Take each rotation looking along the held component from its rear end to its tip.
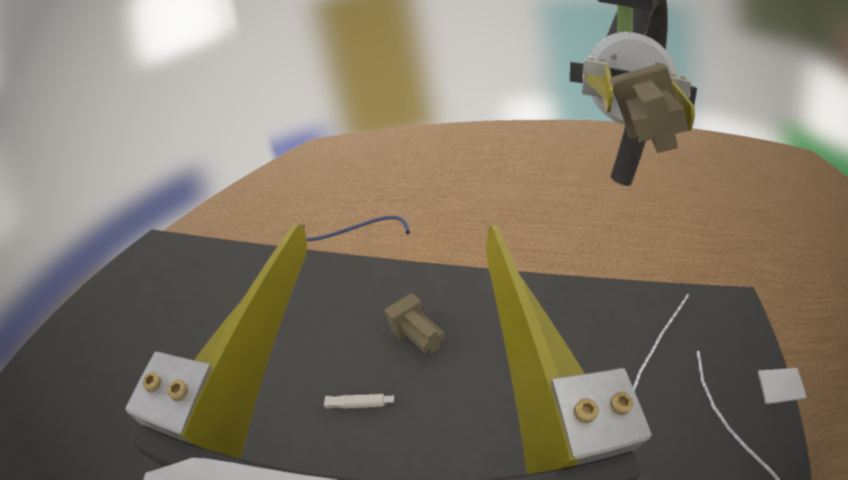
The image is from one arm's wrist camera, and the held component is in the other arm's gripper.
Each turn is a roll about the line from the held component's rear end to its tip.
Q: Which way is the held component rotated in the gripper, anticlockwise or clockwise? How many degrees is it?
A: 27° clockwise
